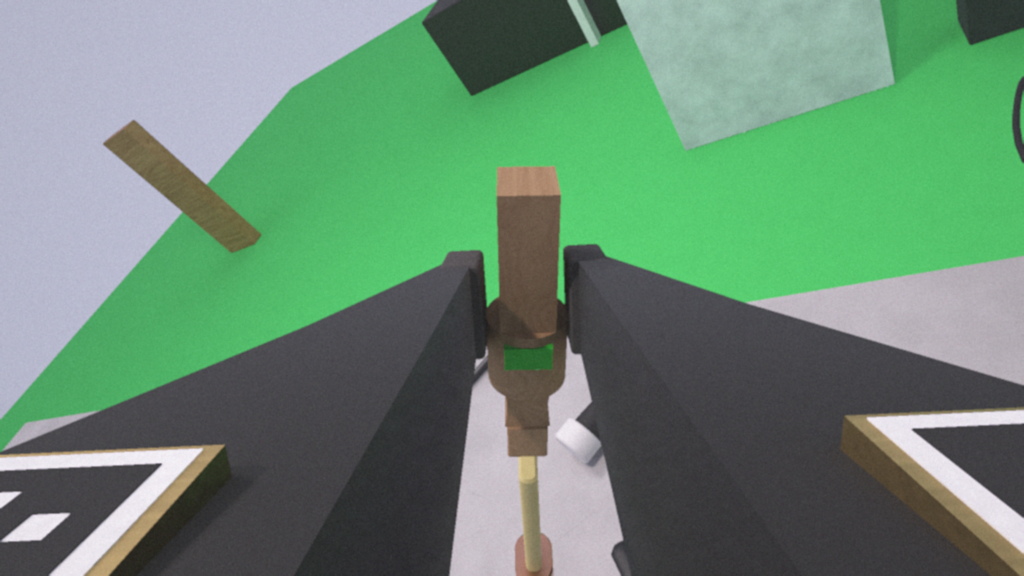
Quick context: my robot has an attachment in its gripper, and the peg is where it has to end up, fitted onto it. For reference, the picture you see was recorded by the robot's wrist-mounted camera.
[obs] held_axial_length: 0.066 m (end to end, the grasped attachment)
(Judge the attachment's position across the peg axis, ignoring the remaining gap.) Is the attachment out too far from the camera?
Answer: Yes
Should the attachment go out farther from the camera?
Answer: No
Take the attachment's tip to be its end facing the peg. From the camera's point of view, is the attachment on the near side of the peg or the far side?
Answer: The far side.
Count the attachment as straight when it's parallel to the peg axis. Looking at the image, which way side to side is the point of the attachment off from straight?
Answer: Left
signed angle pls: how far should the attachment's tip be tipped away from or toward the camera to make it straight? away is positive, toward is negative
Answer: +10°
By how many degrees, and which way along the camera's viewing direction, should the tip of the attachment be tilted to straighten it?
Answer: 10° away from the camera
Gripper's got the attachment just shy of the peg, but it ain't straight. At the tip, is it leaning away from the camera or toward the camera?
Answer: Toward
